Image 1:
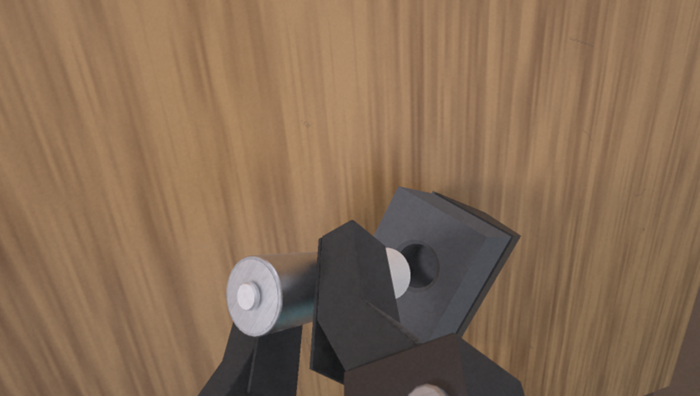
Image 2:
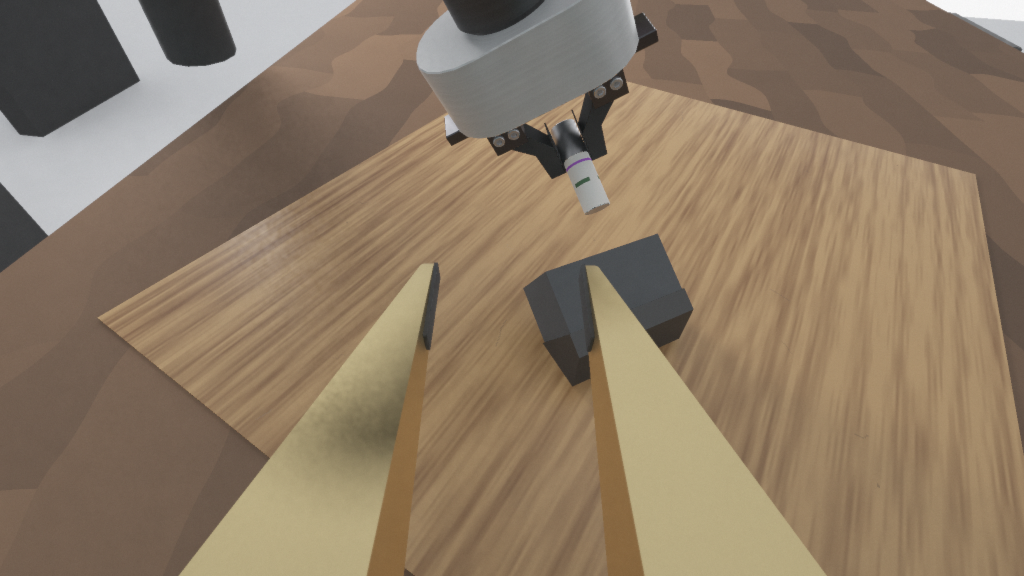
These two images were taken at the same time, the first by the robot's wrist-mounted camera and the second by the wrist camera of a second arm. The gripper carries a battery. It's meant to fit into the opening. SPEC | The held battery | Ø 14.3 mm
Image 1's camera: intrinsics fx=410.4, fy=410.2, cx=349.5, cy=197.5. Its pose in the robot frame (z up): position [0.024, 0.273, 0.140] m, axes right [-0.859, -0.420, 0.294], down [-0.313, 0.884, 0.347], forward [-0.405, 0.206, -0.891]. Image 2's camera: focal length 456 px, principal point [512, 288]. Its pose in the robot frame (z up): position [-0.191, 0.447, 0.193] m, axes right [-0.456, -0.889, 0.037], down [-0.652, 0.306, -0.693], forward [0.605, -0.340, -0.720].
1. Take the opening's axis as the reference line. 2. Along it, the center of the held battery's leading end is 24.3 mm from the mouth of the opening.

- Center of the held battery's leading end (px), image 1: [387, 273]
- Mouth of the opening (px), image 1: [414, 266]
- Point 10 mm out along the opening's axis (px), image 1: [400, 268]
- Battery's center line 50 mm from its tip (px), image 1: [251, 295]
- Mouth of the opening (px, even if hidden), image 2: [610, 253]
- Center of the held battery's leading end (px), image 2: [597, 209]
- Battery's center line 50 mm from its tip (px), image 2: [562, 126]
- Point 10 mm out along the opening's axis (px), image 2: [603, 236]
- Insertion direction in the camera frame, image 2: [0.36, 0.93, -0.11]
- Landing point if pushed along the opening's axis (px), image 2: [615, 251]
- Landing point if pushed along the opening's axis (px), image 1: [423, 267]
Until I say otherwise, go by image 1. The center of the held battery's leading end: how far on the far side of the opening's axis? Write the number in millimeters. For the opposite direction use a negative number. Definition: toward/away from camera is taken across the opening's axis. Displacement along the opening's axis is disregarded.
-3.0
